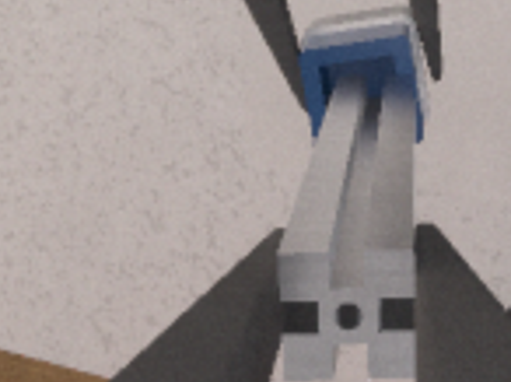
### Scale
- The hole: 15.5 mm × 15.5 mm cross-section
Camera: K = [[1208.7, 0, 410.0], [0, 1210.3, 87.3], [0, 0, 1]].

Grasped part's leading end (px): x=377, y=111
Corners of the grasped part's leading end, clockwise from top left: x=338, y=76, x=413, y=74, x=415, y=146, x=341, y=149
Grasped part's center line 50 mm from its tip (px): x=368, y=174
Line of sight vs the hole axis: 11 degrees
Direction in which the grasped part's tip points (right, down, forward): [0.00, -0.18, 0.98]

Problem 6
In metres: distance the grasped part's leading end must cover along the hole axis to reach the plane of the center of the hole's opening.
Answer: Hard to tell when looking along the axis: probably 0.0000 to 0.0220 m. A side view would help.
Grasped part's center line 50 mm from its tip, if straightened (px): x=368, y=174
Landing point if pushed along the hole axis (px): x=377, y=109

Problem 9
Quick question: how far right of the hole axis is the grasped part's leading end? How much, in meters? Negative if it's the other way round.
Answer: +0.0032

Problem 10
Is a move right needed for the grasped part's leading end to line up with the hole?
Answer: No

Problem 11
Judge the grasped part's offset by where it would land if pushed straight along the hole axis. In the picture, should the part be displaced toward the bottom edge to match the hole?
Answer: No

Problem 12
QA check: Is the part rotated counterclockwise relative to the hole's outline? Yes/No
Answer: No

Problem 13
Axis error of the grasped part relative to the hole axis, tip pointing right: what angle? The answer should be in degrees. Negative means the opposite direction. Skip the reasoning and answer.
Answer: 0
